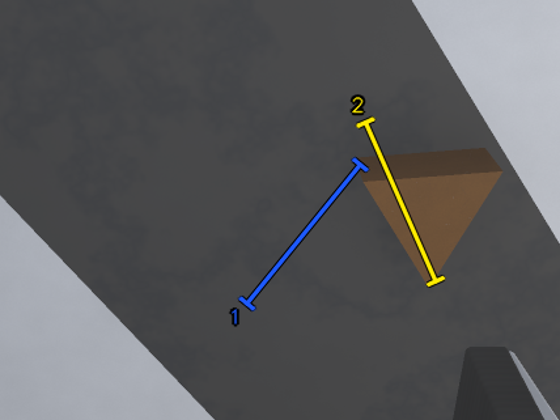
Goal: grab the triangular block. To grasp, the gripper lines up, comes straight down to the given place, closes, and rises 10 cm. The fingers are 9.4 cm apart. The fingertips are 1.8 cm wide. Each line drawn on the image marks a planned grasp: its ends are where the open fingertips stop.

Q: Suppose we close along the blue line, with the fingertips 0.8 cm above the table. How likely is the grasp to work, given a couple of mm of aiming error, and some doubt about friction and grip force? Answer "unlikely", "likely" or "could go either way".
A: unlikely
